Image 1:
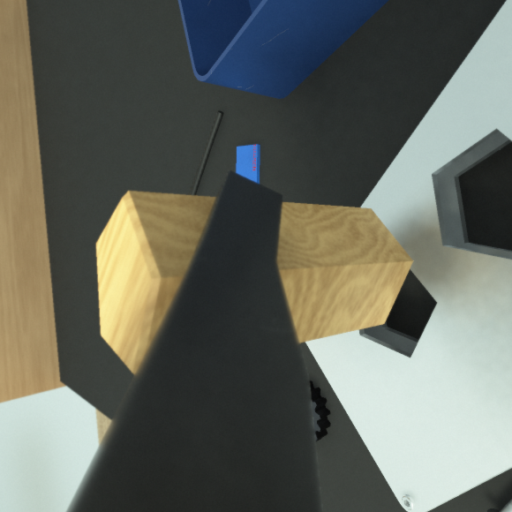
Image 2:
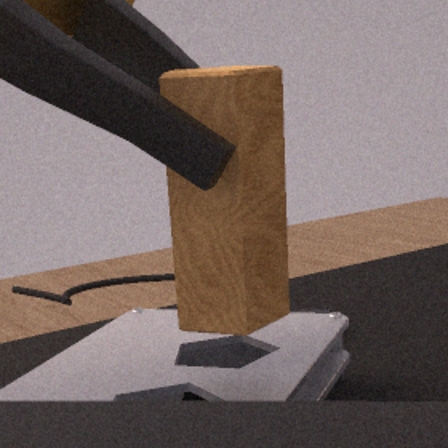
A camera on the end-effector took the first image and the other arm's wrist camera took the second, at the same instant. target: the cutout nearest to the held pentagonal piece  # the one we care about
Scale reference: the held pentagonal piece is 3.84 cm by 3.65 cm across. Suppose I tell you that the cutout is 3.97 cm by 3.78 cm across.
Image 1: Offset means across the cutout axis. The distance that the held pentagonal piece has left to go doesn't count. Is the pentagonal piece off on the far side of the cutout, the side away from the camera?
No
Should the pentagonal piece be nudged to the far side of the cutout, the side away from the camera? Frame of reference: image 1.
Yes
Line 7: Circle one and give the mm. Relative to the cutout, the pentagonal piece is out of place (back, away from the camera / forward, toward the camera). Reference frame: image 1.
Forward, toward the camera, 7.2 mm
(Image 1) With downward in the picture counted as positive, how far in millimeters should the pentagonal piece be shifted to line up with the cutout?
+14.7 mm
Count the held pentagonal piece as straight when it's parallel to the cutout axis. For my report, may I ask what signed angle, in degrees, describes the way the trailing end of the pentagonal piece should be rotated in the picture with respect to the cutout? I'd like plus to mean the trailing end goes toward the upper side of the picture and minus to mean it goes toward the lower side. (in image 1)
-3°
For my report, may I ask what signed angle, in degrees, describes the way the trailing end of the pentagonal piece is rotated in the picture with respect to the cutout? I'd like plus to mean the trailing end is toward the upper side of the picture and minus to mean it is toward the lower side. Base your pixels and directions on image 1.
+3°
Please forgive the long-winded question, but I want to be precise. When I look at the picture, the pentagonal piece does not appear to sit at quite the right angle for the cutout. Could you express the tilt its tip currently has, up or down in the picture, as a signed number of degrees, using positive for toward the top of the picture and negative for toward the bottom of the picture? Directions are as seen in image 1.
-3°
